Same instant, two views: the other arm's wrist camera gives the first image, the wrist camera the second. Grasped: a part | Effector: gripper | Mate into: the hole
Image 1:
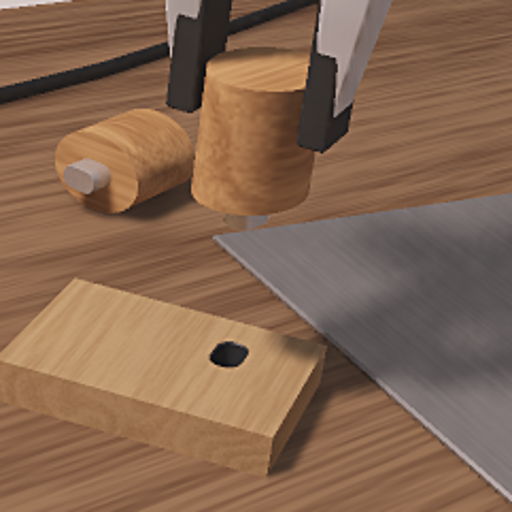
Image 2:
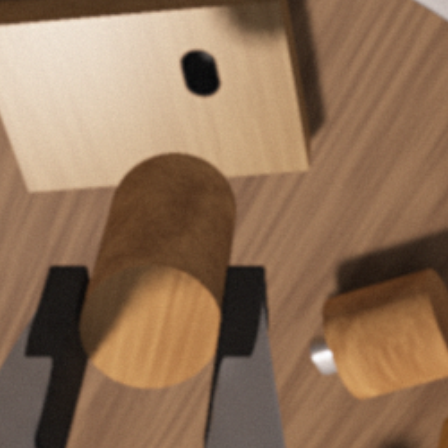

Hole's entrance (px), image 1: (229, 354)
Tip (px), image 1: (246, 221)
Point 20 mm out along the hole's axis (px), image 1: (242, 259)
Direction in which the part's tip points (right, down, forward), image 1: [-0.14, 0.85, 0.50]
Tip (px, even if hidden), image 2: (178, 186)
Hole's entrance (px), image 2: (200, 73)
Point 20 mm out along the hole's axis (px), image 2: (184, 146)
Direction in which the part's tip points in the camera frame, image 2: [0.00, -0.59, 0.81]
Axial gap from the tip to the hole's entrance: 28 mm
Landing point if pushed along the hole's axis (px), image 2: (202, 80)
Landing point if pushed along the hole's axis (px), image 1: (227, 357)

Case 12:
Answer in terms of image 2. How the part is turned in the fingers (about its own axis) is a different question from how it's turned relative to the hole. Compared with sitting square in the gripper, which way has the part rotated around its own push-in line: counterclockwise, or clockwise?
It has rotated clockwise, by 16 degrees.

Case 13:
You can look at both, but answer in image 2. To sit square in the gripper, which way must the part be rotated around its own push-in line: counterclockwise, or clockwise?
It must be rotated counterclockwise, by 16 degrees.

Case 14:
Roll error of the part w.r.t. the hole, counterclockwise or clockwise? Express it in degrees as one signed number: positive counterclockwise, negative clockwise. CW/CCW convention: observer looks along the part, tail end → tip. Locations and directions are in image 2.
-22

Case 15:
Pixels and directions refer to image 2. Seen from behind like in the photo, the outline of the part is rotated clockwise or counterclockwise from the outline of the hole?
clockwise

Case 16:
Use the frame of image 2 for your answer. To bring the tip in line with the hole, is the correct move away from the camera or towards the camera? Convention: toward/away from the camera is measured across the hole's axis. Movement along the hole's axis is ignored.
Towards

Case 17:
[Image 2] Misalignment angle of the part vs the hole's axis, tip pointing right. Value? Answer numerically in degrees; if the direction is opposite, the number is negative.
-1

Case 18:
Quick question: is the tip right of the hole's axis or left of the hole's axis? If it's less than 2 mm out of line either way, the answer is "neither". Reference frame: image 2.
neither
